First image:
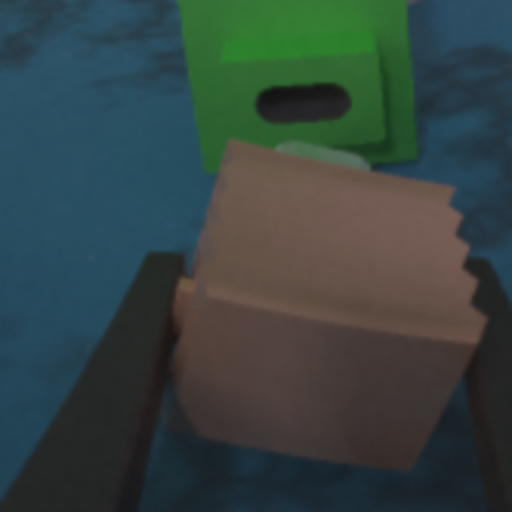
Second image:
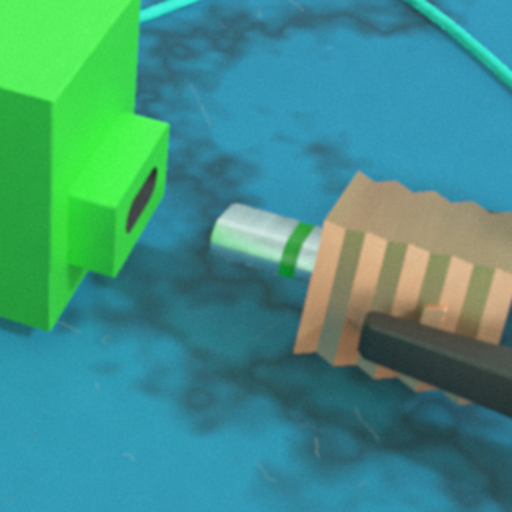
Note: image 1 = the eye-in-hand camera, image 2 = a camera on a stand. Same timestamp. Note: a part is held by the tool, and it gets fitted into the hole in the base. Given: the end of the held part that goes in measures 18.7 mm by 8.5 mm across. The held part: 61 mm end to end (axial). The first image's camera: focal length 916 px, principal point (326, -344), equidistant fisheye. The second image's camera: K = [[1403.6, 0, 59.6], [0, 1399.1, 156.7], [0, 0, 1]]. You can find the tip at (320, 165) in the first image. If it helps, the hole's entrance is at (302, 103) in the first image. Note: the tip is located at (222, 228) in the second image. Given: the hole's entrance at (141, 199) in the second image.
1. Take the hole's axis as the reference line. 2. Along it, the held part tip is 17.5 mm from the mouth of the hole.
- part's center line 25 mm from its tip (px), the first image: (318, 242)
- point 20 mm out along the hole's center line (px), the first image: (299, 153)
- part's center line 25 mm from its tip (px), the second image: (335, 260)
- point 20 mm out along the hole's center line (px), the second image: (230, 225)
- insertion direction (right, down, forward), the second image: [-0.92, -0.26, 0.31]
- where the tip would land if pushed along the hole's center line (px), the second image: (146, 206)
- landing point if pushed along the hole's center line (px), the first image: (320, 121)

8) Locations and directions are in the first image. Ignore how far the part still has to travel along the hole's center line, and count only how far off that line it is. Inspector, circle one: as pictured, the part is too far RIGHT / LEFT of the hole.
Right

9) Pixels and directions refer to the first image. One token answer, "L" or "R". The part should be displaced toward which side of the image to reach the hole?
L

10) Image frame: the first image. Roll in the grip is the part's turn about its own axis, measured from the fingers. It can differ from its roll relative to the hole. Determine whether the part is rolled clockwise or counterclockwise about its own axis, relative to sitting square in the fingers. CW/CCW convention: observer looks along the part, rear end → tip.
clockwise

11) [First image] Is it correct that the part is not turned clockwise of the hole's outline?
No

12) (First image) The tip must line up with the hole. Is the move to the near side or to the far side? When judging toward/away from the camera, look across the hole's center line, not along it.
near side
